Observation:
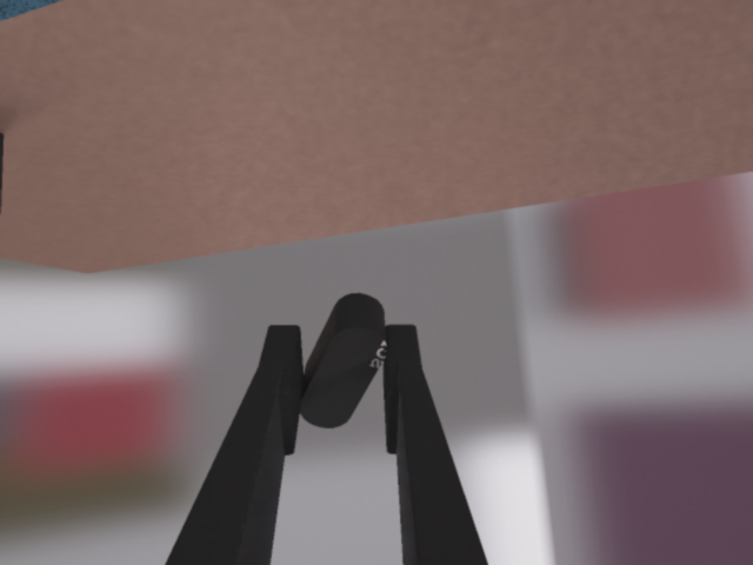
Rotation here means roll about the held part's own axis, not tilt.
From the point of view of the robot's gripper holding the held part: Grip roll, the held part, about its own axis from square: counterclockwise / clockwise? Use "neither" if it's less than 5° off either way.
clockwise
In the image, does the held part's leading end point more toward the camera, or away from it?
away
